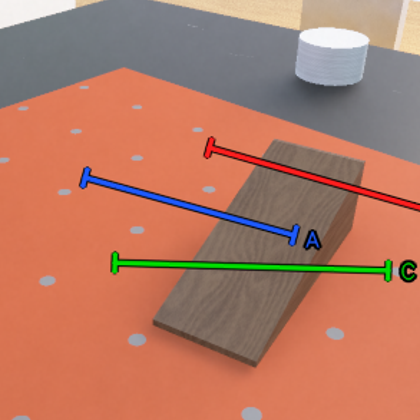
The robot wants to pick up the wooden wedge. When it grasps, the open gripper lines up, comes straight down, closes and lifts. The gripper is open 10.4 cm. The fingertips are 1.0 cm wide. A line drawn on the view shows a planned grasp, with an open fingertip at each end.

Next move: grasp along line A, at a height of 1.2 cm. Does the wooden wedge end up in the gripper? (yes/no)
no
